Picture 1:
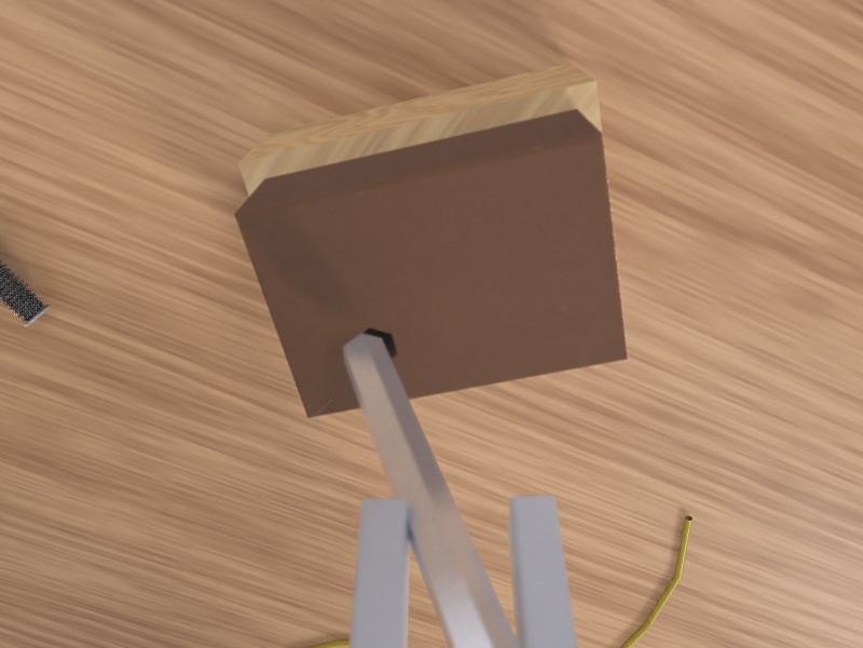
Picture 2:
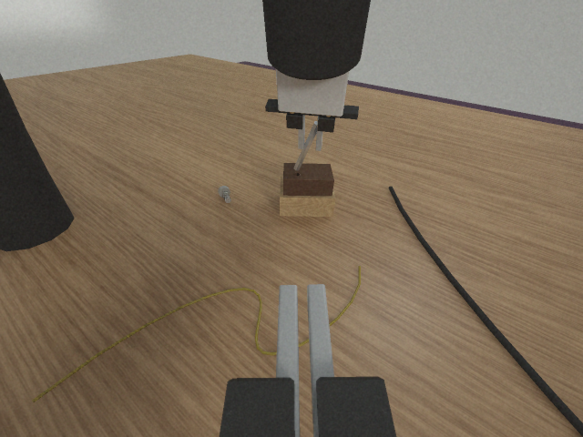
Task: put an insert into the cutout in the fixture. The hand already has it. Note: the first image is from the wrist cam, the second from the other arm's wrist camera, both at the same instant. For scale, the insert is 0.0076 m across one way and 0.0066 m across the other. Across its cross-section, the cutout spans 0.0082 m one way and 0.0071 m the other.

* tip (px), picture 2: (296, 168)
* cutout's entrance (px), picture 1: (374, 348)

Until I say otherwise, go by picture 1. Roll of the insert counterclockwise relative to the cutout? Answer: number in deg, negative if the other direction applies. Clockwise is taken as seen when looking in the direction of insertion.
-11

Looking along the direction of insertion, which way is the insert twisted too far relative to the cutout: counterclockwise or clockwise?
clockwise
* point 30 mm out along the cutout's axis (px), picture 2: (298, 150)
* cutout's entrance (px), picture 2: (296, 174)
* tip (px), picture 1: (363, 351)

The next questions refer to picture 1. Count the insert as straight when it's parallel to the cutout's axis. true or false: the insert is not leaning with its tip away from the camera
true

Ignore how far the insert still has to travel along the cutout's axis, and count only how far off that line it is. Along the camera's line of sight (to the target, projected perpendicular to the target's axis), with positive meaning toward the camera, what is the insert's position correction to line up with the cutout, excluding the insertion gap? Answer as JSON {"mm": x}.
{"mm": -2}

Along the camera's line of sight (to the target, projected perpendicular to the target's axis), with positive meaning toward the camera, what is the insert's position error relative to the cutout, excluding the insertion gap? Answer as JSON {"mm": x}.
{"mm": 2}
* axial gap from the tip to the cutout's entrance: 6 mm
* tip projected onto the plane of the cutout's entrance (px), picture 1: (366, 334)
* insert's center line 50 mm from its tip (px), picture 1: (470, 616)
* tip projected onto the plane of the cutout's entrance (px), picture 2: (296, 172)

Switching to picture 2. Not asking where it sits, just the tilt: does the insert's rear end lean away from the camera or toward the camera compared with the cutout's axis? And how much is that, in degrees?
toward, 14 degrees

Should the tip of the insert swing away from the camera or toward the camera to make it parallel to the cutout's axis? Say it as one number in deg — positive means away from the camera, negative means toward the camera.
-14
